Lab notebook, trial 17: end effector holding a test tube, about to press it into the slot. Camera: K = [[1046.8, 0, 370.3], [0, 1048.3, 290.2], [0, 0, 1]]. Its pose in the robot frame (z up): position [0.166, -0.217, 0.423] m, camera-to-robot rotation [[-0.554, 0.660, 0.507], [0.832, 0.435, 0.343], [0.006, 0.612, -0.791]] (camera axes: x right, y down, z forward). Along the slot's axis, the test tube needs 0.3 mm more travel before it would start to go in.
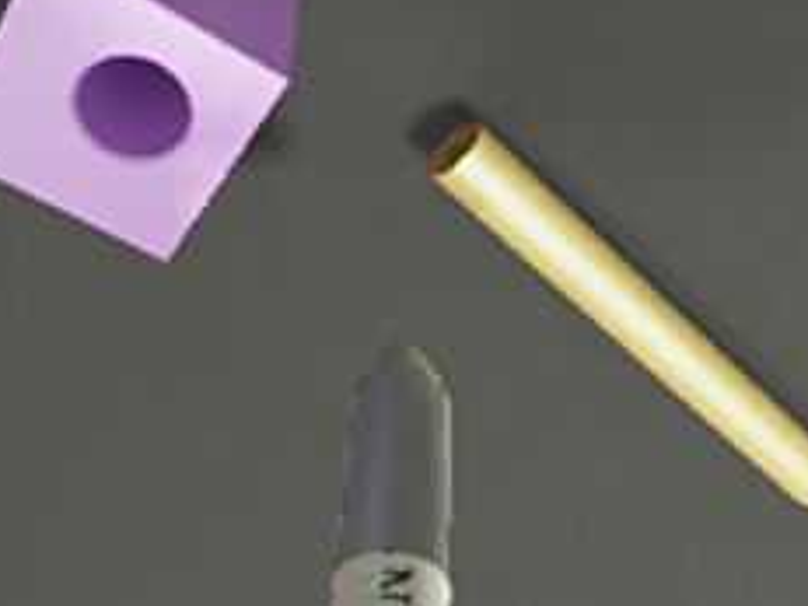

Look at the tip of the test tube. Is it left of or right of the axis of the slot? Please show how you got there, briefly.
Tip at [403, 344], slot at [133, 110]
Gap along the axis ≈ 0.3 mm
Pushed straight in, it lands at [403, 343]
Its miss has a component of 292.6 px right
Scale that way ≈ 6.76 px/mm
Offset = 292.6 / 6.76 = 43.3 mm
So: Right
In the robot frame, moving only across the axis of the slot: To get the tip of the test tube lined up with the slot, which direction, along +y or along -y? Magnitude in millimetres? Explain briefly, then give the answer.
Move right ≈ -43.3 mm, along [-0.43, 0.90, 0.00]
Move farther from the camera ≈ -36.1 mm, along [0.90, 0.43, 0.00]
y: -43.3 × 0.9 + -36.1 × 0.43 = -54.5 mm
So: -y, 54.5 mm
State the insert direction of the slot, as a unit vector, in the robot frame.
[0.00, 0.00, -1.00]
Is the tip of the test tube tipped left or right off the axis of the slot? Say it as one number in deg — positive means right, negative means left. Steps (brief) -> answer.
Tip at [403, 344]
30 mm back along its center line: [395, 490]
If it were straight, that would be at [410, 487]
The difference has a component of 13.6 px left
At about 7.17 px/mm, that's 13.6 / 7.17 = 1.9 mm
Its back end leans asin(1.9 / 30) = 4° that way, so its tip points right
So: 4
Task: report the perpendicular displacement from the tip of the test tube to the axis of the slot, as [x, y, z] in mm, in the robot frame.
[-14.0, -54.6, 0.0]
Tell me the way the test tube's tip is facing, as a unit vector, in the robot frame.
[-0.06, 0.04, -1.00]
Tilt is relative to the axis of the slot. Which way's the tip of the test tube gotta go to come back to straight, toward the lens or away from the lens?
Away
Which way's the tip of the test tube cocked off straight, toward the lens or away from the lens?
Toward
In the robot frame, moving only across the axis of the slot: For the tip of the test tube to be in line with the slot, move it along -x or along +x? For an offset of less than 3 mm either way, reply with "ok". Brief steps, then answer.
Move right ≈ -43.3 mm, along [-0.43, 0.90, 0.00]
Move farther from the camera ≈ -36.1 mm, along [0.90, 0.43, 0.00]
x: -43.3 × -0.43 + -36.1 × 0.9 = -13.9 mm
So: -x
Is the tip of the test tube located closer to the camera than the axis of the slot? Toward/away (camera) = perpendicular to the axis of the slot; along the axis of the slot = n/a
No
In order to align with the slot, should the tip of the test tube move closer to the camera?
Yes
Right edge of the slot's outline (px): [191, 118]
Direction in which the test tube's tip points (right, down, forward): [0.06, -0.63, 0.77]
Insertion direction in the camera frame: [-0.01, -0.61, 0.79]
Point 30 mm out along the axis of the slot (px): [87, 236]
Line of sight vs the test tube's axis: 42 degrees
